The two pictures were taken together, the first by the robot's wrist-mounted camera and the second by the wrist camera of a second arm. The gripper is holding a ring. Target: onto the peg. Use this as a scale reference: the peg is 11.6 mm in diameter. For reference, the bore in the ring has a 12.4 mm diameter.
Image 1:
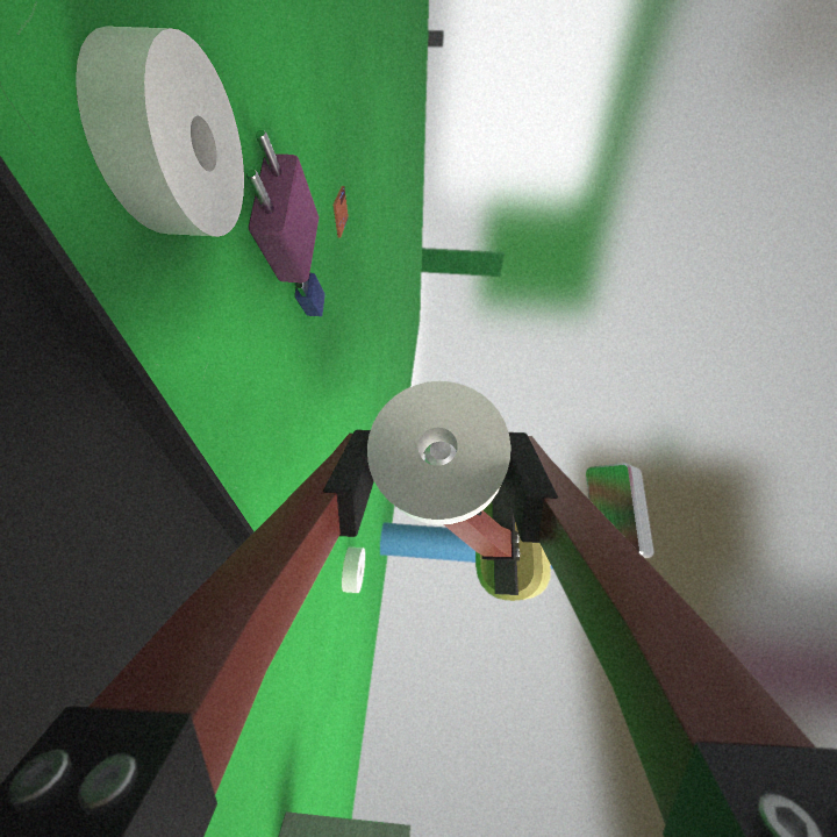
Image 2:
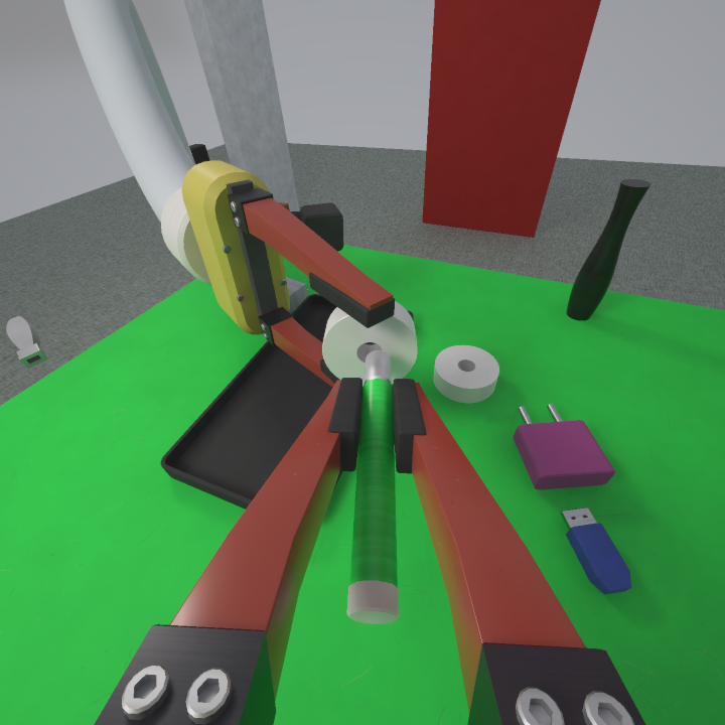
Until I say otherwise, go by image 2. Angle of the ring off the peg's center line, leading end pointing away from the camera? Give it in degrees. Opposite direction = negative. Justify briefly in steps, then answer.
Leading end at [369, 353]
10 mm back along its center line: [370, 341]
If it were straight, that would be at [370, 340]
The difference has a component of 1.0 px away from the camera
At about 1.6 px/mm, that's 1.0 / 1.6 = 0.6 mm
Its back end leans asin(0.6 / 10) = 3° that way, so its leading end points towards the camera
=> -3
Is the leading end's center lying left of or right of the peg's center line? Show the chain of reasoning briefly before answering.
Leading end at [369, 353], peg at [378, 357]
Gap along the axis ≈ 2.7 mm
Pushed straight on, it lands at [369, 356]
Its miss has a component of 8.6 px left
Scale that way ≈ 2.16 px/mm
Offset = 8.6 / 2.16 = 4.0 mm
=> left
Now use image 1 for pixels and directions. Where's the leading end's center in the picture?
[440, 458]
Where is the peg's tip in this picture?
[440, 449]
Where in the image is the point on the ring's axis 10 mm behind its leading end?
[438, 450]
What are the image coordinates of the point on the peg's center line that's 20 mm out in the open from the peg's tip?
[440, 431]
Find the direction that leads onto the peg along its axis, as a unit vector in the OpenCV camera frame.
[0.04, 0.36, 0.93]
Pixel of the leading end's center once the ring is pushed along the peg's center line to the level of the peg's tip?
[440, 460]
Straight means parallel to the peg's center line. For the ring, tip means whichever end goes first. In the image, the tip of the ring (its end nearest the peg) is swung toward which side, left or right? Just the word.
right
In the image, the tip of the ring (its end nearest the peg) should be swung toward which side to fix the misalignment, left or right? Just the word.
left
